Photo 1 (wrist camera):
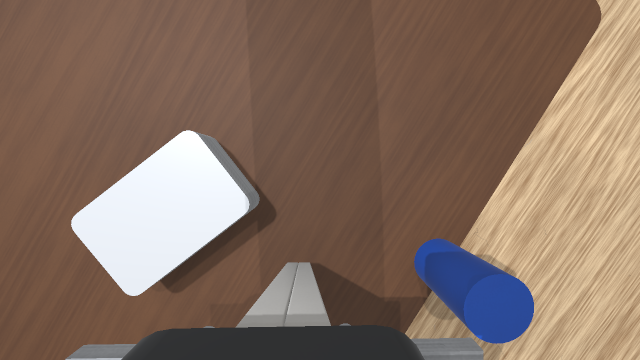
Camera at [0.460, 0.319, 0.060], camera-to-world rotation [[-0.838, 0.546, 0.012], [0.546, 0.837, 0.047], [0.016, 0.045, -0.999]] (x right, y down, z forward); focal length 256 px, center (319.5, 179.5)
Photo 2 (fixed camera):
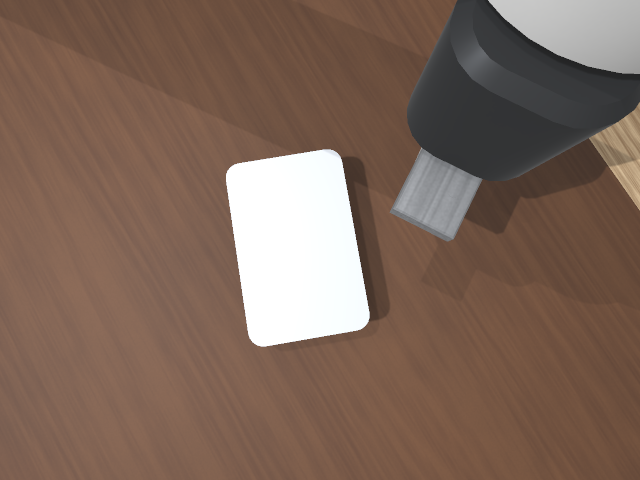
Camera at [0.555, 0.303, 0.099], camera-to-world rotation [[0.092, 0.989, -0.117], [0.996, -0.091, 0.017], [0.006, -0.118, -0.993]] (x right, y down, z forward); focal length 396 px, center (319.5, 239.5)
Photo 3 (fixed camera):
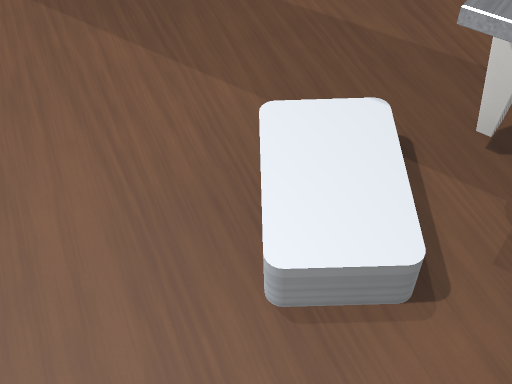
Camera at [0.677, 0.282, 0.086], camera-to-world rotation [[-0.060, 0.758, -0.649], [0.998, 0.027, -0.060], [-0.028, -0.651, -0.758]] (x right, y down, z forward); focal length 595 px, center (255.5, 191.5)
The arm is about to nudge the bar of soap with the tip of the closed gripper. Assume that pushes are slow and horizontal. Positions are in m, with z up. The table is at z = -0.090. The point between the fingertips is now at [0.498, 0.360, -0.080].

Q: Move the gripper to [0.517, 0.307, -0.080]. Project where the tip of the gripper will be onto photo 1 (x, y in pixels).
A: [216, 207]

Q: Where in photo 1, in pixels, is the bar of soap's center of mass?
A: [173, 210]

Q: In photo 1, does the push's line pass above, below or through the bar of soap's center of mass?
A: Above it

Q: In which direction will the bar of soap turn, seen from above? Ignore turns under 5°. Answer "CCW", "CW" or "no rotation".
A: CCW
